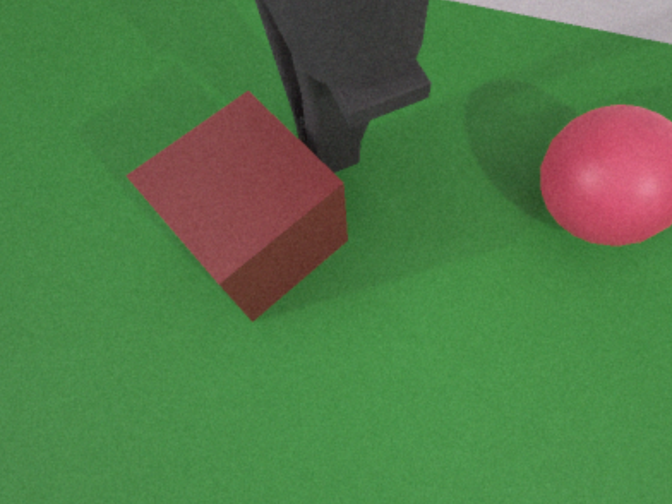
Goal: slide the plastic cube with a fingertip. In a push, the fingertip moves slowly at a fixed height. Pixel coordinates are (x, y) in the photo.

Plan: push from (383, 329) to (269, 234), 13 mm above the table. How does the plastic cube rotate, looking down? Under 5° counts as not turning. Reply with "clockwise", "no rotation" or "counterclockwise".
no rotation
